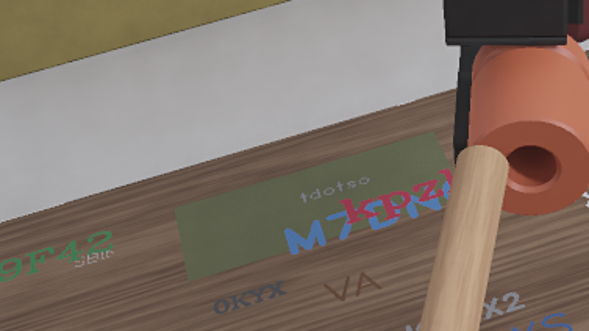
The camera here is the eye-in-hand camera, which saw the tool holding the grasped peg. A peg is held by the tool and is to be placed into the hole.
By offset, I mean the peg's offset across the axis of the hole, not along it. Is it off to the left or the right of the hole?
left
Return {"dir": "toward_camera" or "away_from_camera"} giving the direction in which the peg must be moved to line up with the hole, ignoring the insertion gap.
{"dir": "away_from_camera"}
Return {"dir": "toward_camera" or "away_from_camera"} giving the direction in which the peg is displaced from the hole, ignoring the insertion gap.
{"dir": "toward_camera"}
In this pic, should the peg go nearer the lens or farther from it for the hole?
Farther
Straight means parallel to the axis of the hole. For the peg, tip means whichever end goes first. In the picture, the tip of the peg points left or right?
right
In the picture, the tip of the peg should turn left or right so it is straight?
left
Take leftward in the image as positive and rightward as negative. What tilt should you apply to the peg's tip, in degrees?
6.5°
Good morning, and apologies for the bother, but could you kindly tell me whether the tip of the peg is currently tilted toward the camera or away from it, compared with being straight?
Toward
